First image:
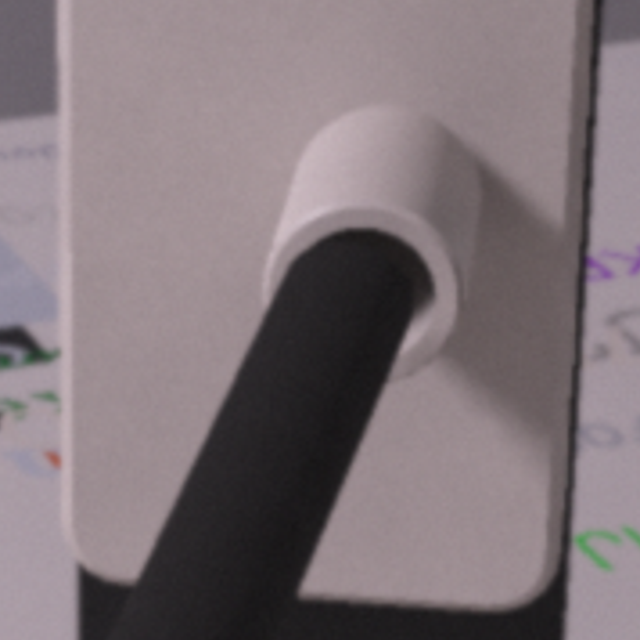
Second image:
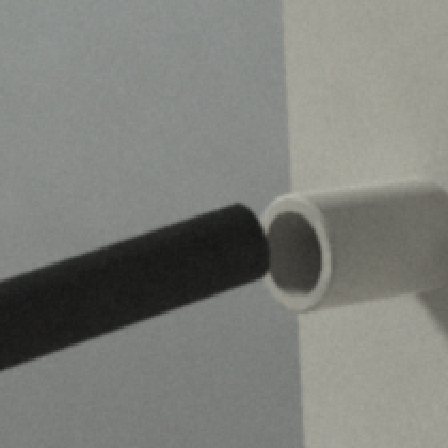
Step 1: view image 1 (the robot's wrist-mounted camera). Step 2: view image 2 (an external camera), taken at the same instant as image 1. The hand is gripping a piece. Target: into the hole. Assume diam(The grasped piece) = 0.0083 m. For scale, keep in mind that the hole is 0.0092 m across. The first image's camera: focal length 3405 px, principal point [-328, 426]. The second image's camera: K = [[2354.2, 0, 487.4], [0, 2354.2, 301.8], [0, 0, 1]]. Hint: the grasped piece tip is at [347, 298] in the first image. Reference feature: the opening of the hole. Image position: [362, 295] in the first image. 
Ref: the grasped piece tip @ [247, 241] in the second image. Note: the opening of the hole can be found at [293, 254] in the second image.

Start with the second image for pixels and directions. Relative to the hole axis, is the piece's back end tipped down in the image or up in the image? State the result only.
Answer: down
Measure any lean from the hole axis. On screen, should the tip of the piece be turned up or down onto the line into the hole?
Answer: down
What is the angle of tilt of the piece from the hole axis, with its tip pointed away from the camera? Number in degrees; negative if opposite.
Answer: -10
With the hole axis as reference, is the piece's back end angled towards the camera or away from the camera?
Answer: away
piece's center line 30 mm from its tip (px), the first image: [221, 580]
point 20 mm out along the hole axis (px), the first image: [331, 420]
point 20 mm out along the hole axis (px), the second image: [140, 278]
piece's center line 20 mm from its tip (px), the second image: [79, 299]
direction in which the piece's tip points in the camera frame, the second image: [0.77, -0.30, 0.56]
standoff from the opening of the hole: 6 mm
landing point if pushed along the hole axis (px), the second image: [289, 235]
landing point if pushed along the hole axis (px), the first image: [355, 265]
